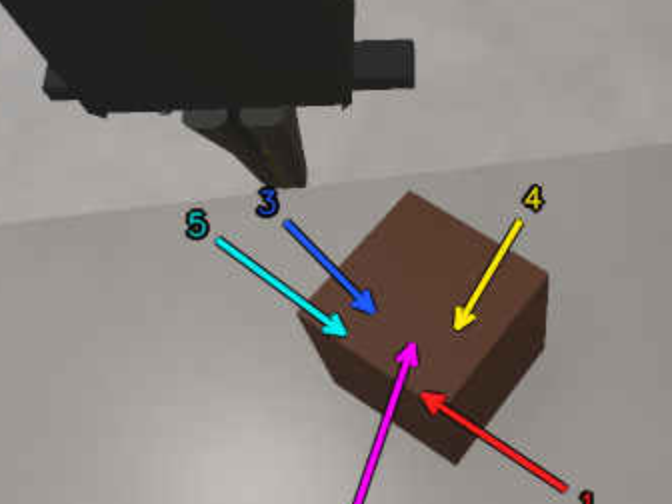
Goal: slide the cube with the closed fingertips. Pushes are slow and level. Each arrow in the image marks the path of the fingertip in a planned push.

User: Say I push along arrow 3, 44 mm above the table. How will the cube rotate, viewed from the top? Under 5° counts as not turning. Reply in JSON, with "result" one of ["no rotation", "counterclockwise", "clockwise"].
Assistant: {"result": "counterclockwise"}
